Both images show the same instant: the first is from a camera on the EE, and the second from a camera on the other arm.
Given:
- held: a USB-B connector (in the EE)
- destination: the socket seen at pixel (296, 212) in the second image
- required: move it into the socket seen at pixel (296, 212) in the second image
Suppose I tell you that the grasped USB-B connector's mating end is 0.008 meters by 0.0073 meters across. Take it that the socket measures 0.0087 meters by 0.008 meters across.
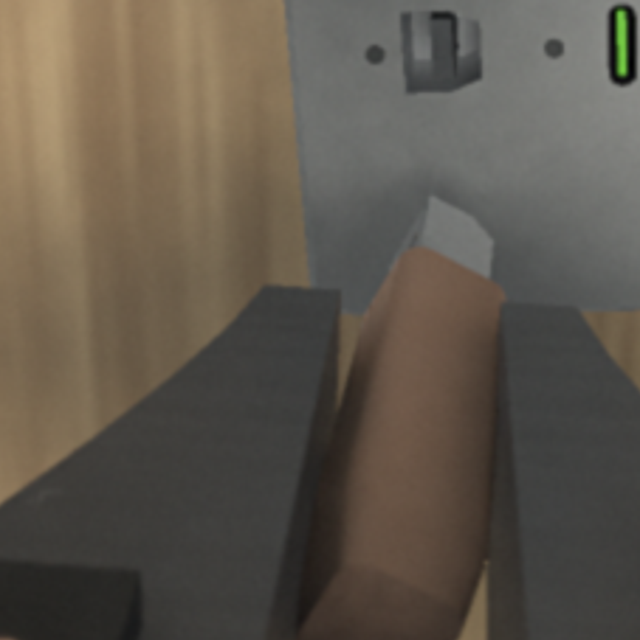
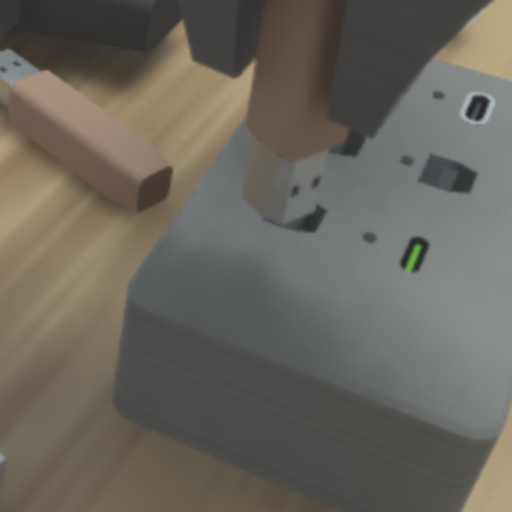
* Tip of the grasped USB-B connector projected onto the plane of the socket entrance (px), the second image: (263, 272)
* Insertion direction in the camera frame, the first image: [0.08, -0.26, 0.96]
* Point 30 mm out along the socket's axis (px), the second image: (341, 42)
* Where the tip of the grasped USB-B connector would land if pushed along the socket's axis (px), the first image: (452, 191)

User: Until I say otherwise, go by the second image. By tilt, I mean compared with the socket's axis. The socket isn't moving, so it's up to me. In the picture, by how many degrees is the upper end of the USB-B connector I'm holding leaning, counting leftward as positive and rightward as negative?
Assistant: 2.0°
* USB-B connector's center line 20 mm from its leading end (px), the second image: (305, 81)
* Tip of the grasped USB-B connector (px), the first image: (445, 244)

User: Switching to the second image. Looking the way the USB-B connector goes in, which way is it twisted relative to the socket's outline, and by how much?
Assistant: Clockwise, 31.3°

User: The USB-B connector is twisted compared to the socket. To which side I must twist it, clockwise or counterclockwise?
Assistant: Counterclockwise

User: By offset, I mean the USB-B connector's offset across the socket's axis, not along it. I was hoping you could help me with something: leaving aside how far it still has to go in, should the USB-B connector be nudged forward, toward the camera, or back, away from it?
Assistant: back

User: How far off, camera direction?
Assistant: 15.2 mm too close to the camera.
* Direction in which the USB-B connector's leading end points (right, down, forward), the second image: [0.00, 0.73, 0.69]
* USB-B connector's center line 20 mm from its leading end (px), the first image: (425, 361)
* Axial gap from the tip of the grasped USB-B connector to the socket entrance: 12.8 mm
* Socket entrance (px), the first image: (441, 51)
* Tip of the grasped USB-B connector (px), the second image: (280, 203)

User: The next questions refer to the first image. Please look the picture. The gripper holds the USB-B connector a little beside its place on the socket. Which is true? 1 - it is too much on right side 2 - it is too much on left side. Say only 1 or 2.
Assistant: 1

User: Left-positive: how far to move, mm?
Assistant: 3.3 mm
